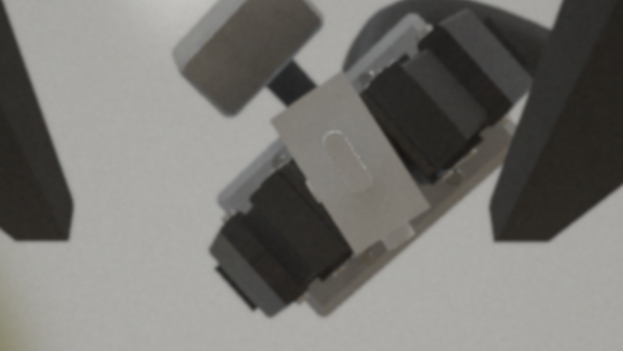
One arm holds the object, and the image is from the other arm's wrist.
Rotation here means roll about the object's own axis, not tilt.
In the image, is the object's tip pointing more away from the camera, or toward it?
toward

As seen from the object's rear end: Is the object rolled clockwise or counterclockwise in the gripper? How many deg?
counterclockwise, 9°

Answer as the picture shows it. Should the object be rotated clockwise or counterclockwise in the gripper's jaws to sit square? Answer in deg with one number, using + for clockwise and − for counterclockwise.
-9

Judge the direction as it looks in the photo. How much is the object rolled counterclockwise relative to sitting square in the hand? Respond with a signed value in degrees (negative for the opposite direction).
-9
